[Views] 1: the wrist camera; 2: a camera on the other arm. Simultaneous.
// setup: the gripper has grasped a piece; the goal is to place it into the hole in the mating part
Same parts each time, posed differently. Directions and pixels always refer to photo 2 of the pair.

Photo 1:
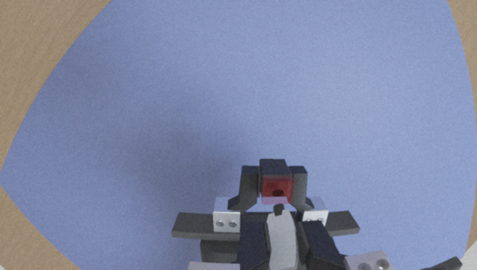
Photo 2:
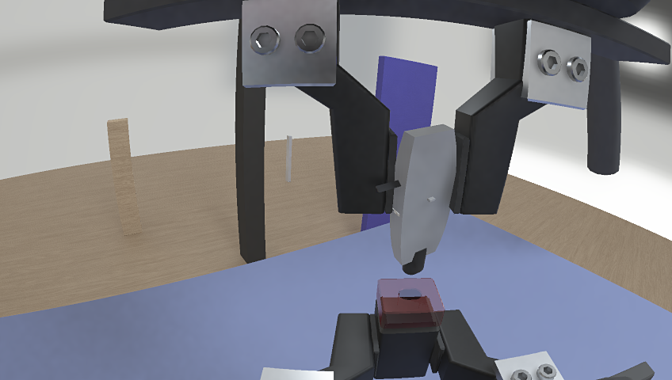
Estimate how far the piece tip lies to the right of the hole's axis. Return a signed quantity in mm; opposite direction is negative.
-0.4
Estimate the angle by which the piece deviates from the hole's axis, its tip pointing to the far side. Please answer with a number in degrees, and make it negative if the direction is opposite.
11
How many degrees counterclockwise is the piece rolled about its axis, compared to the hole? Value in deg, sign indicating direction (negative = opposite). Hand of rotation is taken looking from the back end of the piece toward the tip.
25
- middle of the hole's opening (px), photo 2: (410, 293)
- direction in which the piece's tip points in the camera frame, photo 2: [0.04, 0.85, 0.52]
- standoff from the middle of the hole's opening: 9.9 mm

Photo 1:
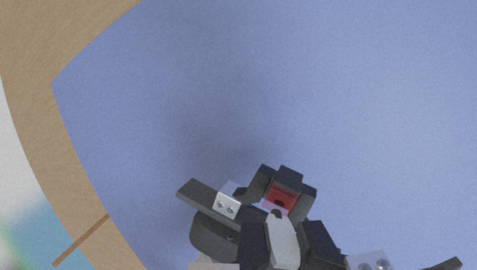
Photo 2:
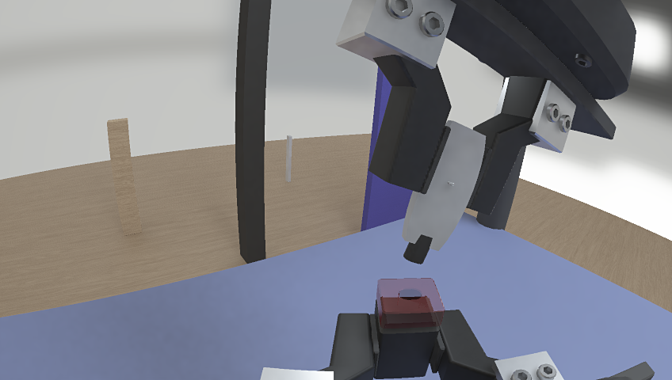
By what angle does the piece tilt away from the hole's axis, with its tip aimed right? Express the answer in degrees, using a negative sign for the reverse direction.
-16
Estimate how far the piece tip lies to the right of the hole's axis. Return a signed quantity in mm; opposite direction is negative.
-0.8
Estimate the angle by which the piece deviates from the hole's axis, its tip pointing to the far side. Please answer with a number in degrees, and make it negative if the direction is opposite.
-13
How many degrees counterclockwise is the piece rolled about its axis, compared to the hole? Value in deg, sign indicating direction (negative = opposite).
2
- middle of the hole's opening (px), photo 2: (410, 293)
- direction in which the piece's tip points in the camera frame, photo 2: [-0.34, 0.92, 0.20]
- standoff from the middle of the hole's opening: 10.0 mm

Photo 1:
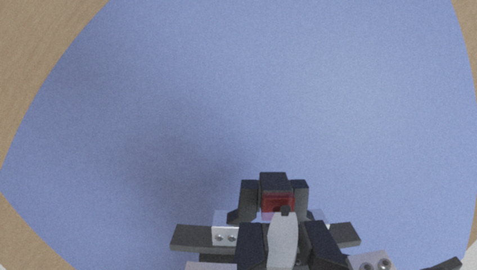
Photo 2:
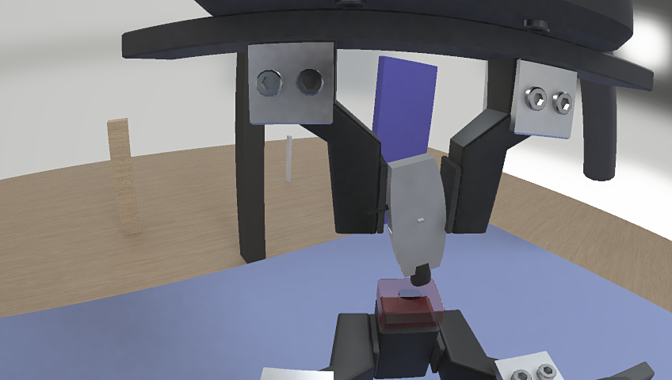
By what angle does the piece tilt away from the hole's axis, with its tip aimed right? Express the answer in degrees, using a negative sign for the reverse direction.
9
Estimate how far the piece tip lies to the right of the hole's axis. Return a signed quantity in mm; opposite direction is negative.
2.3
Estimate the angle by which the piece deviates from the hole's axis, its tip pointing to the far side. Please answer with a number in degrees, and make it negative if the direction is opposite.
11
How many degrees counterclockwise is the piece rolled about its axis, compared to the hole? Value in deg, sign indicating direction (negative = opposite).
10
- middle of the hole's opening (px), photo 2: (410, 293)
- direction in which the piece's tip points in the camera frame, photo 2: [0.20, 0.87, 0.46]
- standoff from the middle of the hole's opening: 2.2 mm
